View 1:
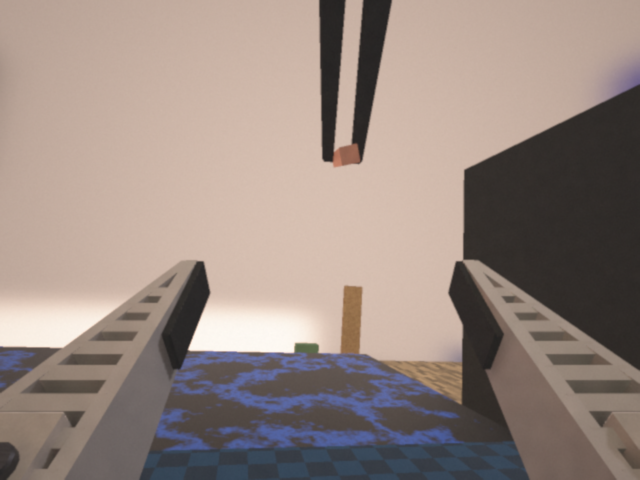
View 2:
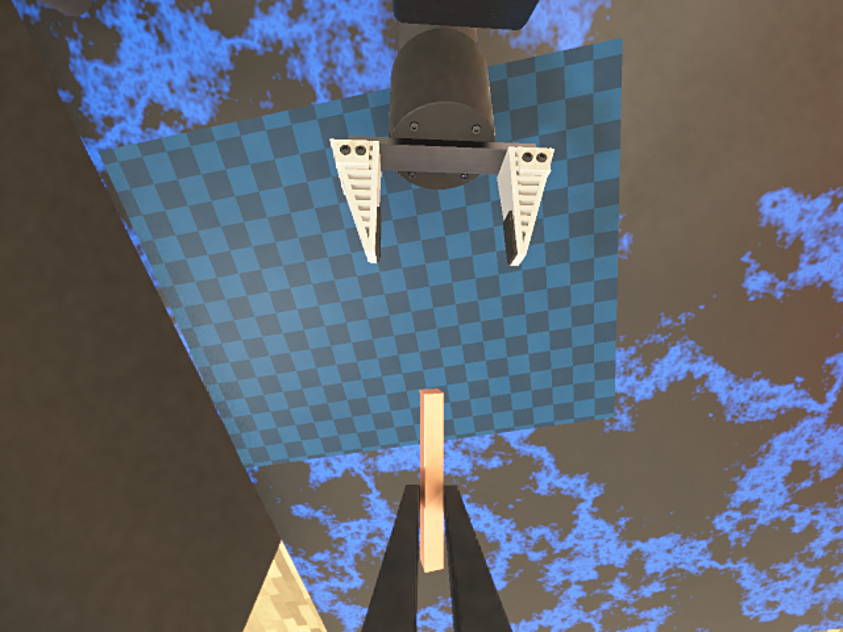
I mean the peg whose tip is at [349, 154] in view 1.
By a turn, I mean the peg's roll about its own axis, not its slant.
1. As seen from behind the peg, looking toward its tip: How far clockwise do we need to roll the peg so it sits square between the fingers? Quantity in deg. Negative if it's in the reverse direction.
-16
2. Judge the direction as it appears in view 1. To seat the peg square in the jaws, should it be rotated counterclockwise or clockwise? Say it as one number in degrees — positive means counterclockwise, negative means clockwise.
-16
